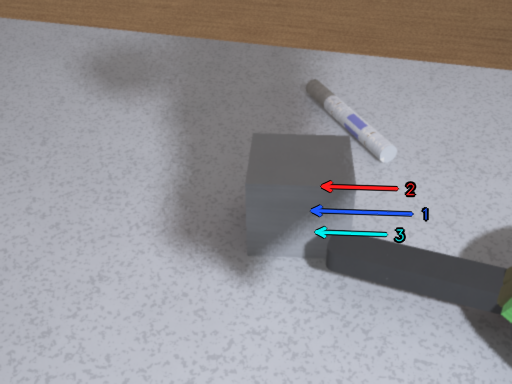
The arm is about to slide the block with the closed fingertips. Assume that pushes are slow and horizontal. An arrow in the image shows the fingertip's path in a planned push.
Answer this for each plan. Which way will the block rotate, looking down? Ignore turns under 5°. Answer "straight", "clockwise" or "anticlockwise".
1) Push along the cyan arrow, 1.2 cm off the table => clockwise
